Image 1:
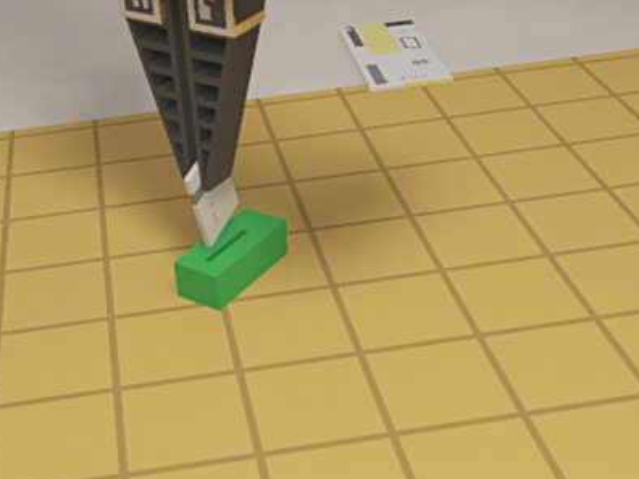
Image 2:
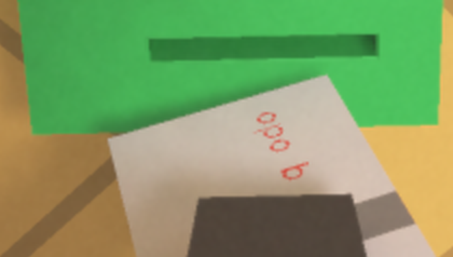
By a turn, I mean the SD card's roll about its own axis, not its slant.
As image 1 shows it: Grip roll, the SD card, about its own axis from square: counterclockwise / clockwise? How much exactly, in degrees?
Counterclockwise, 8°
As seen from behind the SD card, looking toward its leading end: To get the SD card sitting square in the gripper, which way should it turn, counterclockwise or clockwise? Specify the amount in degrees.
Clockwise, 8°
